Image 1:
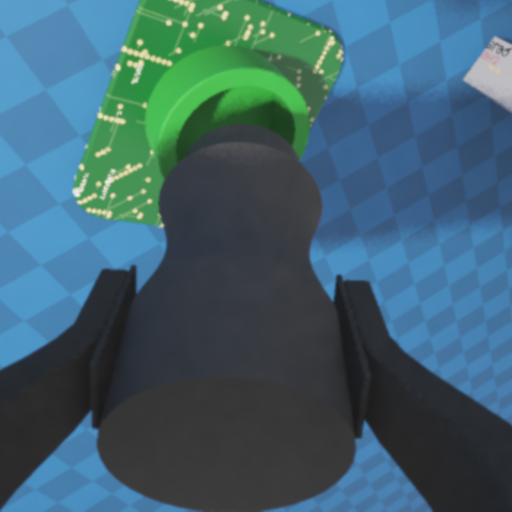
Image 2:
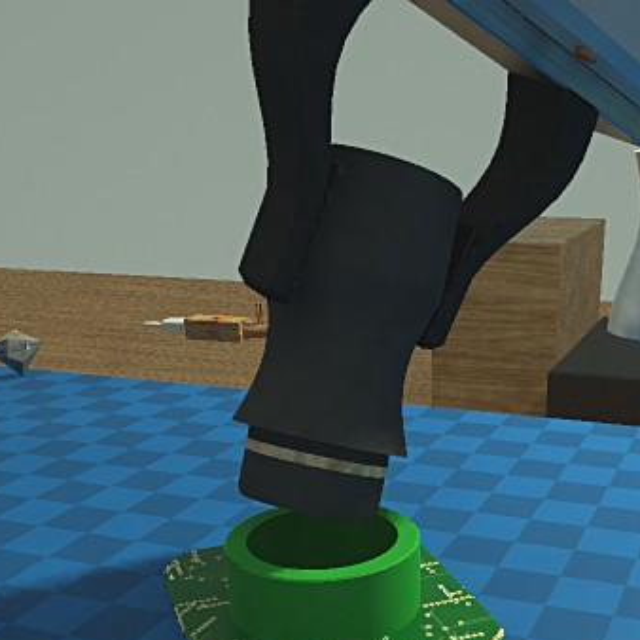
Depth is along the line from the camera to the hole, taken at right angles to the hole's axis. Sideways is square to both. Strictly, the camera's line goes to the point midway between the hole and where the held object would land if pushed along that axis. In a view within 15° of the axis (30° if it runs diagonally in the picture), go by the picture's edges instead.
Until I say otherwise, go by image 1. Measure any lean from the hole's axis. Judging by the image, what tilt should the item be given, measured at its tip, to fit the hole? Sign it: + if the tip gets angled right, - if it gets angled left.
-20.0°

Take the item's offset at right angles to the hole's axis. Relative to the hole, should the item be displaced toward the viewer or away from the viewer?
Toward the viewer

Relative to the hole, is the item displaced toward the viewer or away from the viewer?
Away from the viewer

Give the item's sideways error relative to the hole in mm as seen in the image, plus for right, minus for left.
-2.9 mm
